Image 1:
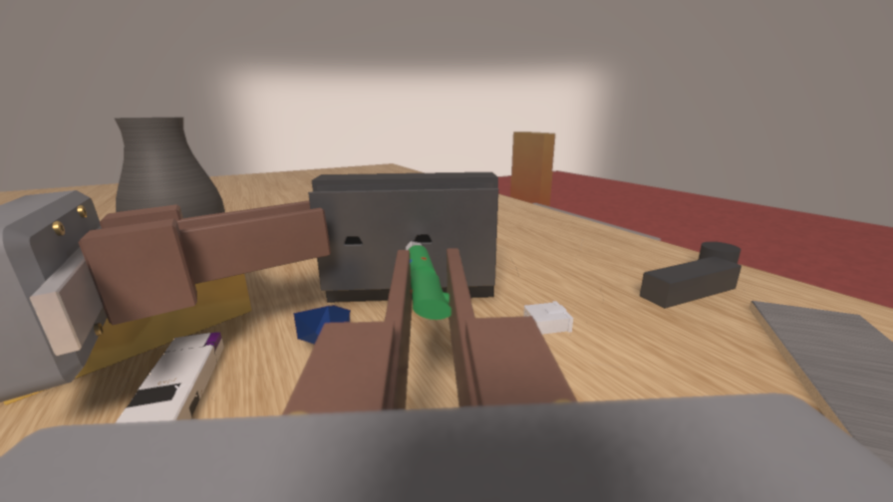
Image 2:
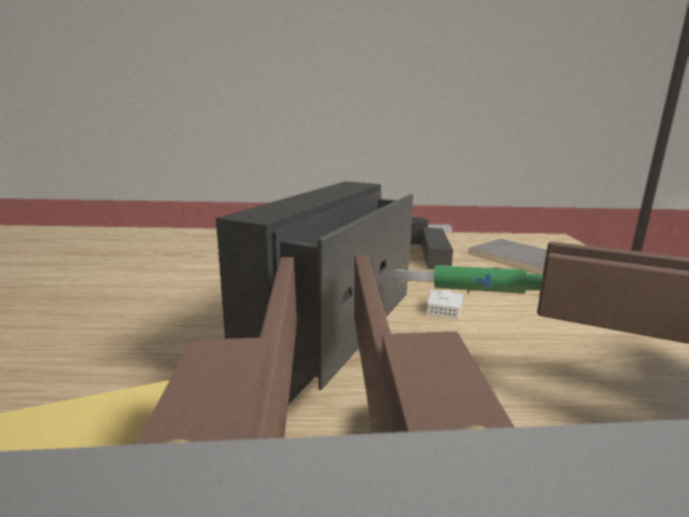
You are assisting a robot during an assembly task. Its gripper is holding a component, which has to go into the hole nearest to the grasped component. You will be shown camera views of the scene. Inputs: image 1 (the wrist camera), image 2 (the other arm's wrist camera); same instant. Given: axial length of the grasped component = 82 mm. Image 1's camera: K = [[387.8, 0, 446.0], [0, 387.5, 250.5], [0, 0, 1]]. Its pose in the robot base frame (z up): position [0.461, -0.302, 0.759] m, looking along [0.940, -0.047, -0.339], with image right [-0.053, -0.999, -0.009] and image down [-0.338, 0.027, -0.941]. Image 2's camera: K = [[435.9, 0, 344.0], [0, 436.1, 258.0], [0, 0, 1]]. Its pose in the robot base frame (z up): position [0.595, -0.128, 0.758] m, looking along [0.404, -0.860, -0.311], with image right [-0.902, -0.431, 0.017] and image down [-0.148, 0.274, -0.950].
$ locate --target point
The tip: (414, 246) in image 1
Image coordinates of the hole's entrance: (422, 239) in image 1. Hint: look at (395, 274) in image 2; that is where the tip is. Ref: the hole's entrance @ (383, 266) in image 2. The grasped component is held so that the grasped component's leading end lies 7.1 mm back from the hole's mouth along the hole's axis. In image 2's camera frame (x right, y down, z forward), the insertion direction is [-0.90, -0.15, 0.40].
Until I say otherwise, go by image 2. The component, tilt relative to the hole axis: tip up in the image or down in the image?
Down

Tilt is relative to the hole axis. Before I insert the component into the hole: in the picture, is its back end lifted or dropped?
Lifted

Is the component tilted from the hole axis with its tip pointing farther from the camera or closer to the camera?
Closer
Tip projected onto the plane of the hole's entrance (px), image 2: (379, 271)
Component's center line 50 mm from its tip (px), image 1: (423, 276)

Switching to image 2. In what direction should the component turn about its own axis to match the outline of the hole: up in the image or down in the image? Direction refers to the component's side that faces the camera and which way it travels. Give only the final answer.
Down

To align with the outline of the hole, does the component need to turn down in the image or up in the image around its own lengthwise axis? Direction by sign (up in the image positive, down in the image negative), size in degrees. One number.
-15
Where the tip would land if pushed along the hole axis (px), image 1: (415, 241)
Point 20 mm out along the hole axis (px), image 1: (422, 252)

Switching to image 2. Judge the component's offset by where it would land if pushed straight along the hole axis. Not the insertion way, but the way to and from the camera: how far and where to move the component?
3 mm farther from the camera

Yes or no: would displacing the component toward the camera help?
No
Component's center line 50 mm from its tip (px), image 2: (522, 281)

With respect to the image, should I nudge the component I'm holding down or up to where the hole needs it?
up

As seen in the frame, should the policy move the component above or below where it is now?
Above
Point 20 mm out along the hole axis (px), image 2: (427, 273)

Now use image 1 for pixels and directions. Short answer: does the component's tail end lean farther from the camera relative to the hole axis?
No

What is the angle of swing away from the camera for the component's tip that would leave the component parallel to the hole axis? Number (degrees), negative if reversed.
-5
